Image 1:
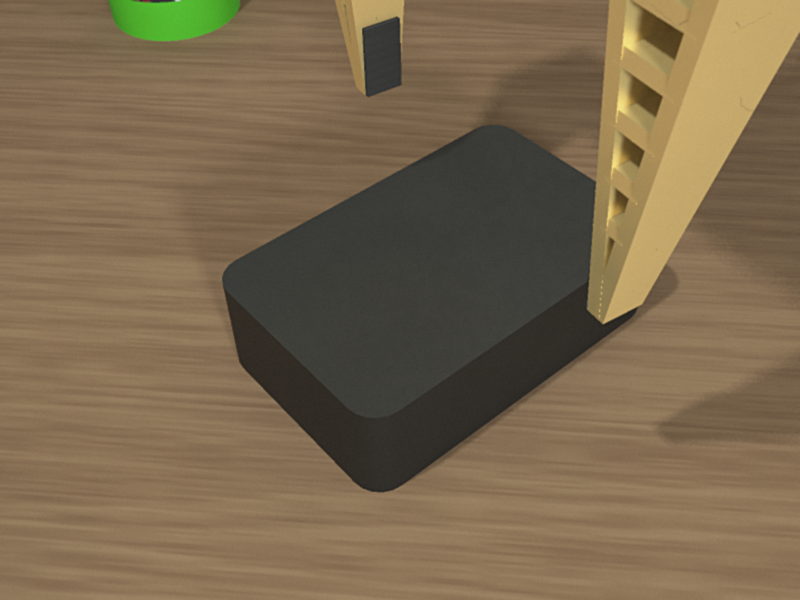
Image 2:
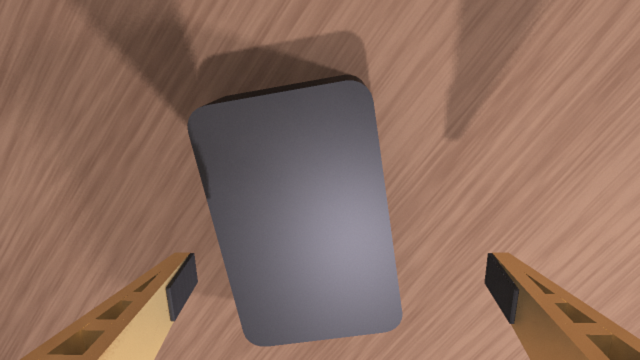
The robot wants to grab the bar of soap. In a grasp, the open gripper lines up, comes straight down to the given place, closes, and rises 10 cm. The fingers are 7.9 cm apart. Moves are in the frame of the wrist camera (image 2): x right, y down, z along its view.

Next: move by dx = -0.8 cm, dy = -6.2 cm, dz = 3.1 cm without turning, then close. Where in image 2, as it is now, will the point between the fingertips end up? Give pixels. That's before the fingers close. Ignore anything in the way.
[313, 70]

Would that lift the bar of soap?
No.
